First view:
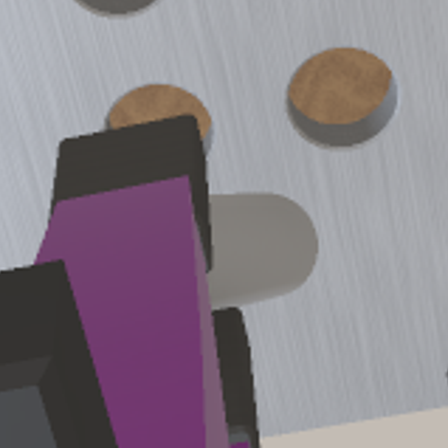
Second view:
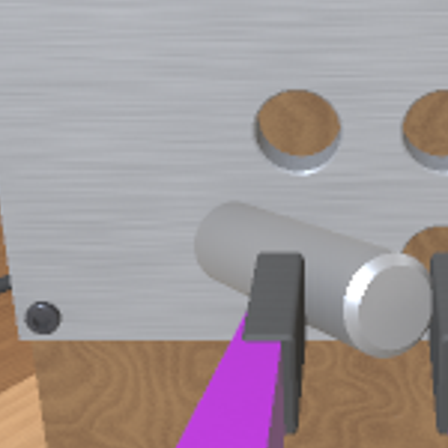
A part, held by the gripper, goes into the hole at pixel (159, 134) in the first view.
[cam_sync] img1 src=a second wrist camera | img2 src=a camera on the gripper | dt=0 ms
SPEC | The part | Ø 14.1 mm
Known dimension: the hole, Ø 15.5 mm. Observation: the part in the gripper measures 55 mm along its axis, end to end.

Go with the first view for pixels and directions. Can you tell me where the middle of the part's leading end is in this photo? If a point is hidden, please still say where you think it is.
(270, 245)

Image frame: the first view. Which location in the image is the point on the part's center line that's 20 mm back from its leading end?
(224, 251)

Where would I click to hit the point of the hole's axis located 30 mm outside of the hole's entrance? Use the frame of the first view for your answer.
(155, 238)

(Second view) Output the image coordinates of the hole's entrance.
(297, 132)

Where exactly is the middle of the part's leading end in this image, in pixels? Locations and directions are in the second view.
(229, 241)

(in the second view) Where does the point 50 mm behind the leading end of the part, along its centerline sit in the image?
(377, 300)

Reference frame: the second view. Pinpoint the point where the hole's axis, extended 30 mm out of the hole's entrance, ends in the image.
(287, 199)

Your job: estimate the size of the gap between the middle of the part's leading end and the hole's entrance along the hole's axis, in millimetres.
18 mm

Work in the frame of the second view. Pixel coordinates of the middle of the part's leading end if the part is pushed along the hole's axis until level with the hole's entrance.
(240, 199)

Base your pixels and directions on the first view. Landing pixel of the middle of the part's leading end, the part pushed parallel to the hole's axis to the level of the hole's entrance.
(264, 184)

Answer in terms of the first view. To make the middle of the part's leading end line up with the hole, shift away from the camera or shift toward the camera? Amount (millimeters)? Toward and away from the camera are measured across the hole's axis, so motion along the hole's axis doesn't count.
toward, 8 mm

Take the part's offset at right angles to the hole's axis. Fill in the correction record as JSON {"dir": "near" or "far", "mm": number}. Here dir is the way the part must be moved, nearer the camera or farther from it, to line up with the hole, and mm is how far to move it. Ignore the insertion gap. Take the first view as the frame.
{"dir": "near", "mm": 8}

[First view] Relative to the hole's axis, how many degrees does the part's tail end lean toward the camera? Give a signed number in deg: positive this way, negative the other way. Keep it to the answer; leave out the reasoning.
+28

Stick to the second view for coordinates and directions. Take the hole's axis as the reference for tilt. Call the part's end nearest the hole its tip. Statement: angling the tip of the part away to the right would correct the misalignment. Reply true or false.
true
